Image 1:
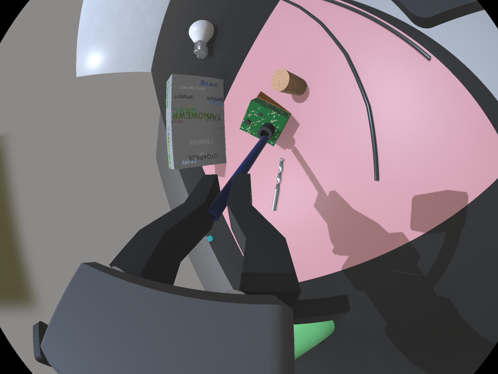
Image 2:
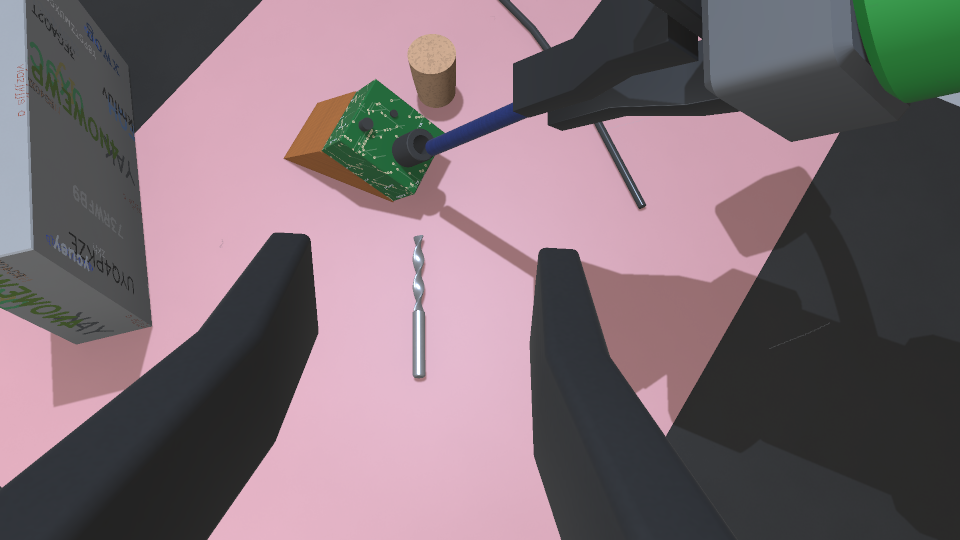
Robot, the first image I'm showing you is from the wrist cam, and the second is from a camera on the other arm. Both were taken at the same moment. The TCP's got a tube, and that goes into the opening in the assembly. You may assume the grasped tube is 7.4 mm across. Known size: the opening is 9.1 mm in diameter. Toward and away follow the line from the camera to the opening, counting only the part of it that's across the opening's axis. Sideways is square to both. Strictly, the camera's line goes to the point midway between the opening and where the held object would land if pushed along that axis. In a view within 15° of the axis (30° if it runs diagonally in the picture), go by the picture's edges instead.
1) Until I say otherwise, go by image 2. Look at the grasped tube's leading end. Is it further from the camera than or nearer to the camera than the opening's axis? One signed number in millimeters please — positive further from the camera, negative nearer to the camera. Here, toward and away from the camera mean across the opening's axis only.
0.5

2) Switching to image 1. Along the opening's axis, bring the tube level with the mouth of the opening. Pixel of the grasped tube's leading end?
(266, 136)

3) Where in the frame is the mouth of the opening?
(264, 134)

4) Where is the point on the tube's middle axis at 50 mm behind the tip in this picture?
(248, 161)

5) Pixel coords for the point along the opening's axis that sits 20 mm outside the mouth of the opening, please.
(259, 141)

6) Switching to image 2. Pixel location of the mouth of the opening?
(421, 144)

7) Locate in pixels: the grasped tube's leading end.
(432, 147)

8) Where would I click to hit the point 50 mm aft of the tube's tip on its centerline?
(492, 121)

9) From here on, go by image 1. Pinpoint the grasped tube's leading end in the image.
(264, 138)

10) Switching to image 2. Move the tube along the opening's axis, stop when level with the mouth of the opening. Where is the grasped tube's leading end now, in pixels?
(425, 150)

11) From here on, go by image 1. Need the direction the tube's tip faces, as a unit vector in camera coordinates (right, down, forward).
[0.30, -0.56, 0.77]

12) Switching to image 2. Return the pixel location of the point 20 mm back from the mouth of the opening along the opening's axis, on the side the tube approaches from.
(443, 135)

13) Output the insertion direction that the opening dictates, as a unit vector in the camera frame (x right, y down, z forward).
[-0.54, 0.06, 0.84]
